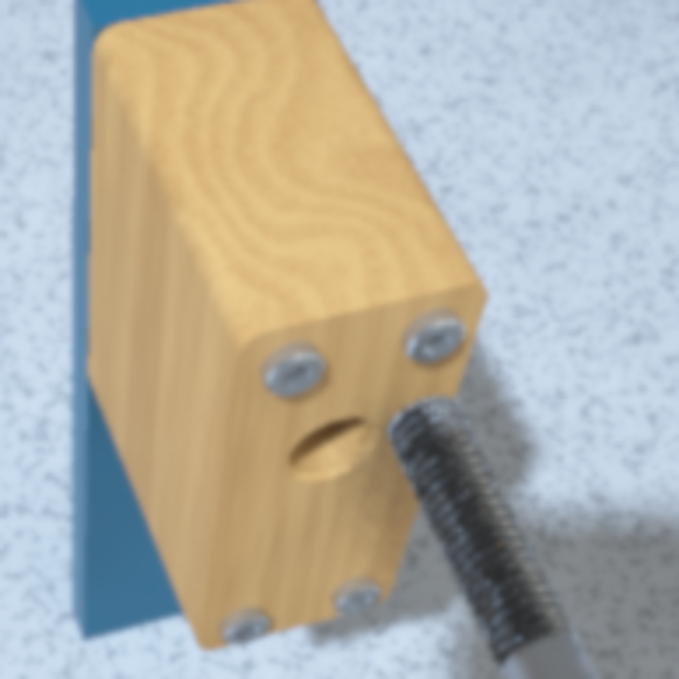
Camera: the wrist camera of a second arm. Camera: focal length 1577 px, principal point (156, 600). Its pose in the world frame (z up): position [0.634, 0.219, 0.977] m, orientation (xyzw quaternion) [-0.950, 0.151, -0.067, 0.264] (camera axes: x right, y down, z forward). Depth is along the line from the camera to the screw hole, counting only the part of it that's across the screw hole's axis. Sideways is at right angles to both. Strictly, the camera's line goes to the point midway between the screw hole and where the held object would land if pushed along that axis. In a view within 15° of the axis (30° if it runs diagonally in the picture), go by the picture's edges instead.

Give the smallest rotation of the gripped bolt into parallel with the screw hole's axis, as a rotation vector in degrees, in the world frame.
[0, 0, 1]

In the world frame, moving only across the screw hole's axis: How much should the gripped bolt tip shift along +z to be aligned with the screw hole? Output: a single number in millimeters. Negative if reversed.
-4.7

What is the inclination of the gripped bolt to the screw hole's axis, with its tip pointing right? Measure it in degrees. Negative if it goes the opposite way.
1.4

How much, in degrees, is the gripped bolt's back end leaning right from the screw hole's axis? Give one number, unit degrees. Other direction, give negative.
-1.4

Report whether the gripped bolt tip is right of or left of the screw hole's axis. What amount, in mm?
9.5 mm right

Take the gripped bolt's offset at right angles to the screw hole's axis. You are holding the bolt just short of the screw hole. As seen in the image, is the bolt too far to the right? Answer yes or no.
Yes

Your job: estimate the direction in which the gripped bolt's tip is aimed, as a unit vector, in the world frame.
[0.02, 1.00, 0.00]
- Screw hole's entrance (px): (332, 450)
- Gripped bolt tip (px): (421, 418)
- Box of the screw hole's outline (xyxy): [291, 421, 373, 477]
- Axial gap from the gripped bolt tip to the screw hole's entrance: 2.0 mm
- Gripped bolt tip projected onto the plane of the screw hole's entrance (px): (413, 403)
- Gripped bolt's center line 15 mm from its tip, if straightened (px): (483, 535)
